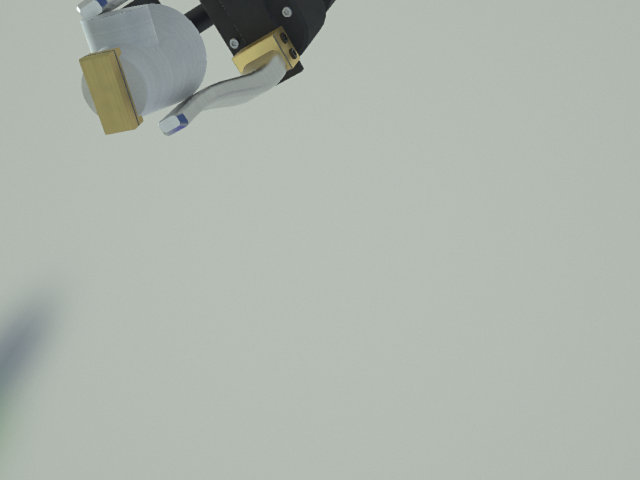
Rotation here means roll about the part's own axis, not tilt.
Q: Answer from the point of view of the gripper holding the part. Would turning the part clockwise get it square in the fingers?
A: Yes

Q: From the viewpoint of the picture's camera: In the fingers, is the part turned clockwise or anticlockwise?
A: Clockwise

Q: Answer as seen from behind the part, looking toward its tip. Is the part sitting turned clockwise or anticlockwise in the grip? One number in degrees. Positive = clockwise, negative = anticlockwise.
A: -18.8
